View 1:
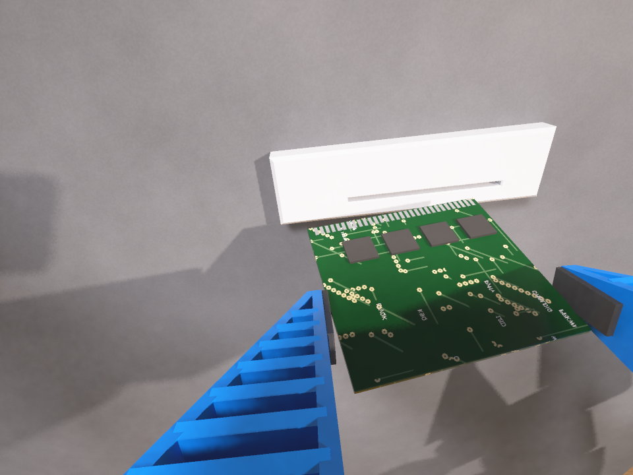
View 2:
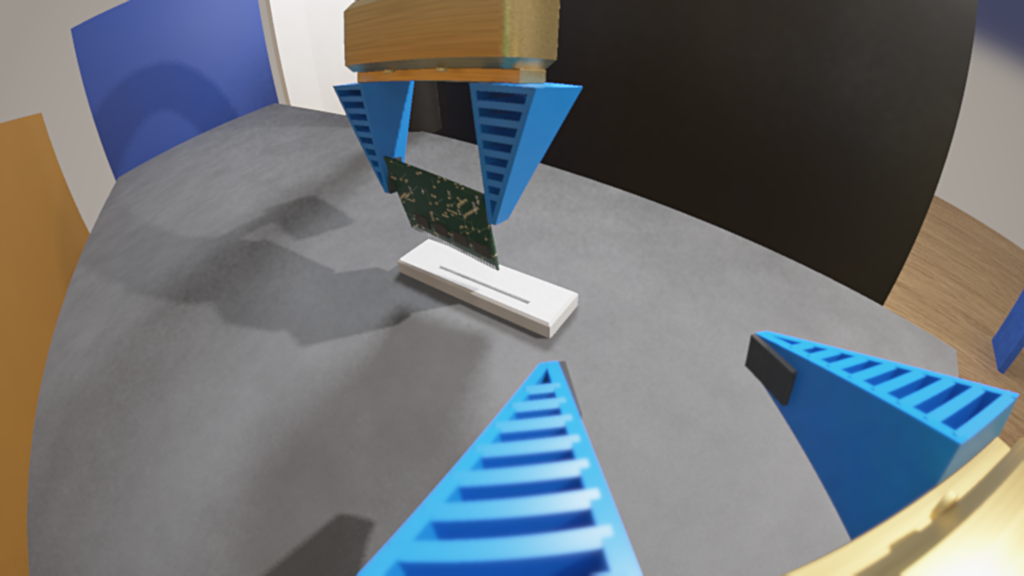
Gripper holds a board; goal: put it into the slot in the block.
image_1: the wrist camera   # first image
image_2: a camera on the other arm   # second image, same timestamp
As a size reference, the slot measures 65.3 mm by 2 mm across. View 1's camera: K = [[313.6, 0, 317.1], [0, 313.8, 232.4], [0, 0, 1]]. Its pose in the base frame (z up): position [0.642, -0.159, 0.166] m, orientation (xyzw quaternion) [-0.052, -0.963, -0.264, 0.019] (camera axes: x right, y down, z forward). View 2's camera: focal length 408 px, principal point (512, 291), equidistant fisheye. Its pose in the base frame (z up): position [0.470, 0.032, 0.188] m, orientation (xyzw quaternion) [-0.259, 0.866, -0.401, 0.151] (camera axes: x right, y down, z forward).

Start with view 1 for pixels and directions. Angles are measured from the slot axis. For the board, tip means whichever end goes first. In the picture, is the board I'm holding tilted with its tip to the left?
Yes
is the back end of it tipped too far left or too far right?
right
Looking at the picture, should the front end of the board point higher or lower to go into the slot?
lower
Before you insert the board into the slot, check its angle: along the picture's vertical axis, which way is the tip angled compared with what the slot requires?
Up
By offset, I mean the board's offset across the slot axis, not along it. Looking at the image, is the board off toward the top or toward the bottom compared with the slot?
It's off toward the bottom of the image.
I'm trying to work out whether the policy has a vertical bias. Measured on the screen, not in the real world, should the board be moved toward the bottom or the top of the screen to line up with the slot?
Top
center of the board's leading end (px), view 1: (392, 213)
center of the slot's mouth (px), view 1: (425, 192)
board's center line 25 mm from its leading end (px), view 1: (423, 265)
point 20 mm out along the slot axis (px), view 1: (444, 213)
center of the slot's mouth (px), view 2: (480, 283)
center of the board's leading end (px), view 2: (452, 247)
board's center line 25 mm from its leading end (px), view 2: (442, 217)
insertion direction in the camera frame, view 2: [0.05, 0.77, 0.63]
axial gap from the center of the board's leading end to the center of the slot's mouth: 18 mm
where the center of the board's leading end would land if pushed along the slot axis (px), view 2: (456, 272)
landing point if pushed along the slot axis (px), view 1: (381, 194)
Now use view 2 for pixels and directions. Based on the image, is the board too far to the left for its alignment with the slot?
Yes
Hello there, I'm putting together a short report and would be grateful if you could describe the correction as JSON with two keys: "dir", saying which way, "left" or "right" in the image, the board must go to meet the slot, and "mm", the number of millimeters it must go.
{"dir": "right", "mm": 12}
